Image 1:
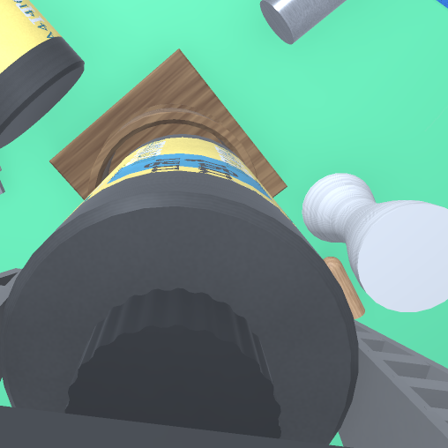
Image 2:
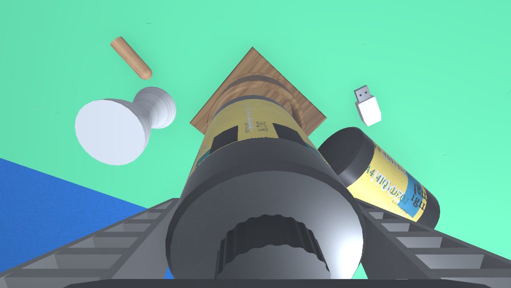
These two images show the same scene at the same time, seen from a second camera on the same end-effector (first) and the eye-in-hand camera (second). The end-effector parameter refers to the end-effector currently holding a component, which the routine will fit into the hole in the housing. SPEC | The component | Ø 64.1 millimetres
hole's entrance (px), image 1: [173, 198]
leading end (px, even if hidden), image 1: [181, 211]
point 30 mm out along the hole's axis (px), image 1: [176, 217]
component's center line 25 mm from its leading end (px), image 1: [180, 228]
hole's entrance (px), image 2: [256, 131]
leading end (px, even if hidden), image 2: [252, 139]
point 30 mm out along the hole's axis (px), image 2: [256, 144]
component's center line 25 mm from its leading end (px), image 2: [254, 152]
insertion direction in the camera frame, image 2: [0.01, -0.35, 0.94]
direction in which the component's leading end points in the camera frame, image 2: [-0.06, -0.35, 0.93]
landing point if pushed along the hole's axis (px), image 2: [252, 131]
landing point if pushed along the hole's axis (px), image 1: [179, 200]

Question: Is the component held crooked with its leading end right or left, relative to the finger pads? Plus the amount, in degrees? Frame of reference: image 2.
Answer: 4 degrees left

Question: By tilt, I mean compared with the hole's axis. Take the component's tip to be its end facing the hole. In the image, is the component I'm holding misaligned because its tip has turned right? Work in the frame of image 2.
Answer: No

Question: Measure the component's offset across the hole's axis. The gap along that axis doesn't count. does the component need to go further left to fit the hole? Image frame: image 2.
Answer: no

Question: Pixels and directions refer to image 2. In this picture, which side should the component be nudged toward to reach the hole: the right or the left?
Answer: It should be nudged toward the right.
